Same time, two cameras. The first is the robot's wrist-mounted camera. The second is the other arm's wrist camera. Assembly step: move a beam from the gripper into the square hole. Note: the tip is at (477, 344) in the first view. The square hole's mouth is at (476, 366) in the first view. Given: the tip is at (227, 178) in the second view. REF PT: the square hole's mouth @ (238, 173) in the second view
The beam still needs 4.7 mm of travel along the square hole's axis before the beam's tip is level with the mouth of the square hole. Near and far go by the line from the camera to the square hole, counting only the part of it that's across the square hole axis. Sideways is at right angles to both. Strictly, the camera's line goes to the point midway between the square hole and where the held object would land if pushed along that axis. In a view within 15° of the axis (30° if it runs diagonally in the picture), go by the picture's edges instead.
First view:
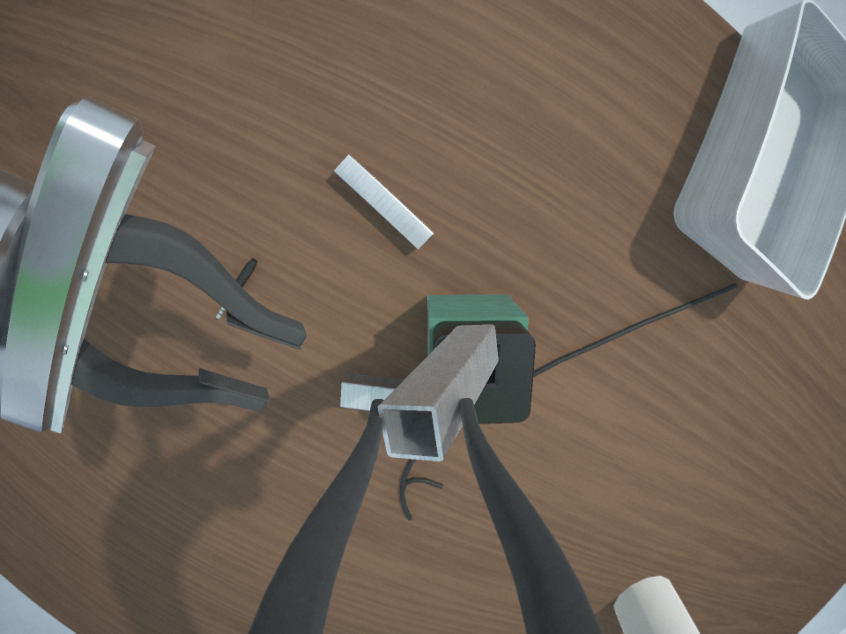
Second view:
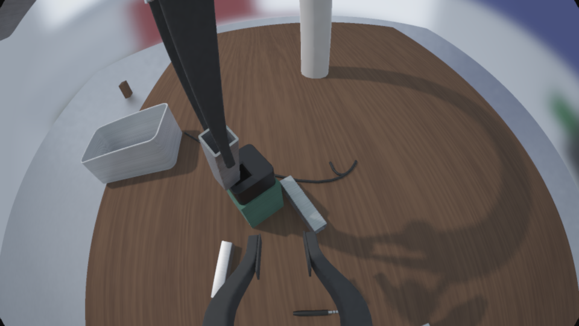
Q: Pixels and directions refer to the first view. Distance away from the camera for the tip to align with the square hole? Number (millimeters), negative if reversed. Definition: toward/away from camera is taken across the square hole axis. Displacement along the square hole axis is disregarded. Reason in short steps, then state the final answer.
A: The first view: tip at (477, 344), square hole at (476, 366)
The second view: tip at (227, 178), square hole at (238, 173)
Let g be the gap along the axis, d the offset away from the first view's camera, and s the offset to the right in the first view
s ≈ 4.2 mm
In the first view it looks -10.4 mm out along the axis: 0.38 g + 0.93 d - 0.02 s = -10.4
In the second view it looks 0.1 mm out along the axis: 0.61 g + 0.43 d + 0.67 s = 0.1
Solving: g = 4.7 mm, d = -13.0 mm
So: 13.0
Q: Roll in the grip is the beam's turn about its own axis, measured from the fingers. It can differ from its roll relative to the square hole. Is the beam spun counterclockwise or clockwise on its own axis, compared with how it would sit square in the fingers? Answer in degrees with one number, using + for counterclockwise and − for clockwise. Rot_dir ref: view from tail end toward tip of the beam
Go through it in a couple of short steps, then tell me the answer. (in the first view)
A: Across its tip, its midline runs from (457, 344) to (496, 343)
Square in the fingers, that would run from (457, 342) to (496, 346)
So it's rolled about 8° counterclockwise
So: 8
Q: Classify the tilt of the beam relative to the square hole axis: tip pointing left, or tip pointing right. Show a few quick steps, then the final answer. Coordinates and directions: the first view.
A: Tip at (477, 344)
50 mm back along its center line: (446, 385)
If it were straight, that would be at (492, 383)
The difference has a component of 44.2 px left
At about 2.56 px/mm, that's 44.2 / 2.56 = 17.3 mm
Its tail end leans asin(17.3 / 50) = 20° that way, so its tip points right
So: right
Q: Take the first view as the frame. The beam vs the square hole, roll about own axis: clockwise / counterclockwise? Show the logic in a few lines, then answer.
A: Across its tip, its midline runs from (457, 344) to (496, 343)
Matched to the square hole, that would run from (457, 342) to (496, 346)
So it's rolled about 8° counterclockwise
So: counterclockwise
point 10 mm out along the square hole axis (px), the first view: (478, 373)
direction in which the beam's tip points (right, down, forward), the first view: [0.35, -0.27, 0.90]
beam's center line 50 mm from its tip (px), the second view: (222, 159)
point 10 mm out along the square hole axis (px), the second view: (236, 167)
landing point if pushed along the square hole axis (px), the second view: (228, 180)
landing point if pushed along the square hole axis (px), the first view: (476, 341)
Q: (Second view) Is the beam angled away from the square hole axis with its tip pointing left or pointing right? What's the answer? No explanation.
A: left
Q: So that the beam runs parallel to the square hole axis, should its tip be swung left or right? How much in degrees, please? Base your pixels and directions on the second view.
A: right, 5 degrees
